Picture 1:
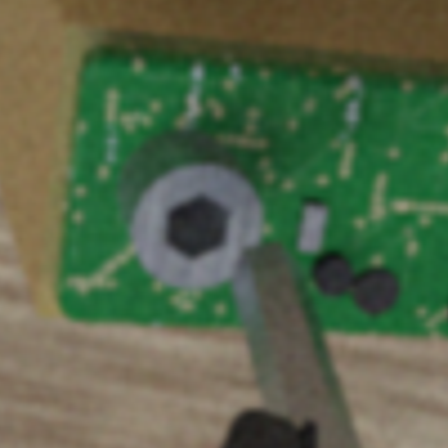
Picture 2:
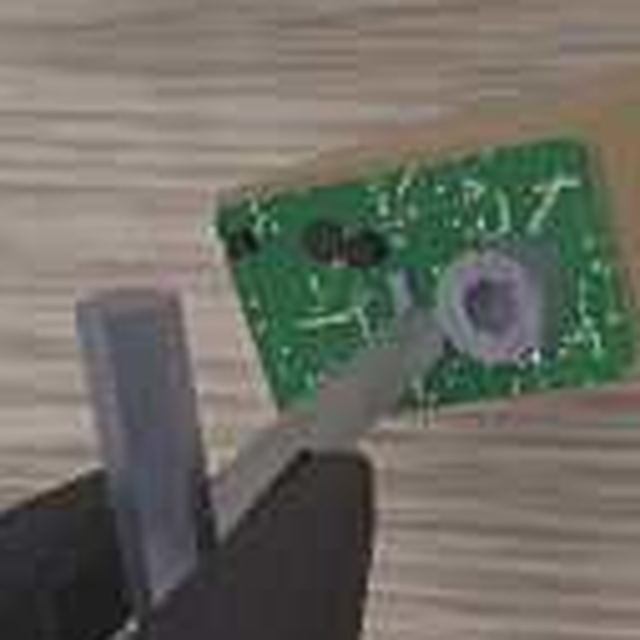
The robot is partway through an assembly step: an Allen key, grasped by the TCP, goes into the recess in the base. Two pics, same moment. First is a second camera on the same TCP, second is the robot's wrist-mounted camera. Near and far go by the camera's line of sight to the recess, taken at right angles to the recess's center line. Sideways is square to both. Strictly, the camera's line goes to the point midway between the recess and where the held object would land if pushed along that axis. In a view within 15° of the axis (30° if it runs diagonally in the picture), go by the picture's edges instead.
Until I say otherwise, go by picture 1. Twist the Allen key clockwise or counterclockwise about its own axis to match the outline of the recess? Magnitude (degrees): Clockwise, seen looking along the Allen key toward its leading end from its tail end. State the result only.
13° counterclockwise
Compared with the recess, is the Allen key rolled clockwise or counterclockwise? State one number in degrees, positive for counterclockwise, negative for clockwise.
-13
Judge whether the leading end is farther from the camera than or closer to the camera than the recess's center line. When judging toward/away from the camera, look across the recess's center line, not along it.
farther
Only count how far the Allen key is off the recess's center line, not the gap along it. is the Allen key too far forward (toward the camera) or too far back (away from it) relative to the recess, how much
too far back, 3.6 mm
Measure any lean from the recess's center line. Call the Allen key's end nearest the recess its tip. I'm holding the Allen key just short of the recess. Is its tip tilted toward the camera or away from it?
Away from the camera.
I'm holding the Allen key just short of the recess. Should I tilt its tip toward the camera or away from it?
Toward the camera.
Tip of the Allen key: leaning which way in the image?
Right
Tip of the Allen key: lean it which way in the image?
Left
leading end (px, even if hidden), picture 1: (265, 271)
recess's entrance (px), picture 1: (198, 228)
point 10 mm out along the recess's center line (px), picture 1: (214, 263)
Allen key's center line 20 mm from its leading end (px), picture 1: (286, 341)
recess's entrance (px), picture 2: (488, 307)
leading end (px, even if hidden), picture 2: (417, 333)
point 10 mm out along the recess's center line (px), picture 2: (460, 326)
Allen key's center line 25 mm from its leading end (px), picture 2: (357, 392)
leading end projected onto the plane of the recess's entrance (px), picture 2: (449, 313)
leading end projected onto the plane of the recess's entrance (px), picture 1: (246, 232)
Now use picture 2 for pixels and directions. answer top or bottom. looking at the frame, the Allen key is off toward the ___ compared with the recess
bottom
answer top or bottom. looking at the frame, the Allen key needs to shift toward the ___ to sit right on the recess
top
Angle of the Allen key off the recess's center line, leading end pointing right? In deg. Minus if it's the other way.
-8
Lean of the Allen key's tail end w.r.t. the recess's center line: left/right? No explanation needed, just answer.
right
